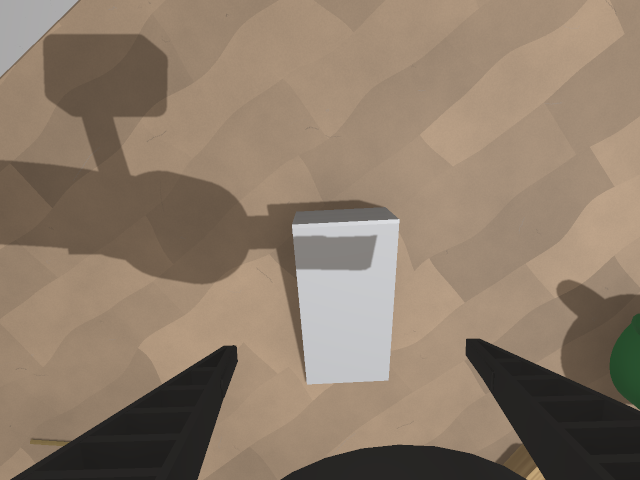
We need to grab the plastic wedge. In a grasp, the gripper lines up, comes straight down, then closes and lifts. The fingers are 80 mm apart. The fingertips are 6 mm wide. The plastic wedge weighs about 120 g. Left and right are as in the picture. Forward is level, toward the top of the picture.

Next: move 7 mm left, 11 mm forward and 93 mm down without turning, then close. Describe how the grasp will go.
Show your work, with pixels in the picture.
Open fingertips: (255, 253) and (395, 249)
Their height above the table: 16 mm
Way in: clear.
The fingers overlap it by 20 mm from their tips.
Width at the pads: 54 mm
Once gripped, the pads press on it about 5° from head-on.
Weight: about 120 g
Center of mass: (344, 281), 19 mm horizontally from the middle of where it's gripped
The pads can hold that.
Answer: It's held firmly, and lifts cleanly.

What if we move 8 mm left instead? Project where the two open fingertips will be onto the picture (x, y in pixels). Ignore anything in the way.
(215, 353) and (443, 346)

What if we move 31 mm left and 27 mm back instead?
(155, 420) and (374, 414)

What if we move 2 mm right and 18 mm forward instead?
(240, 305) and (474, 298)

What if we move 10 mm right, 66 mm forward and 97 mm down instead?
(284, 156) and (429, 152)

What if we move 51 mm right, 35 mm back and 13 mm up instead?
(386, 465) and (622, 458)

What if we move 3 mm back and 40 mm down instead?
(254, 315) and (432, 310)

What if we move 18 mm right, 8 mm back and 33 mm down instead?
(294, 331) and (478, 326)

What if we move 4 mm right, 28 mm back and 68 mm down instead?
(271, 338) and (422, 334)
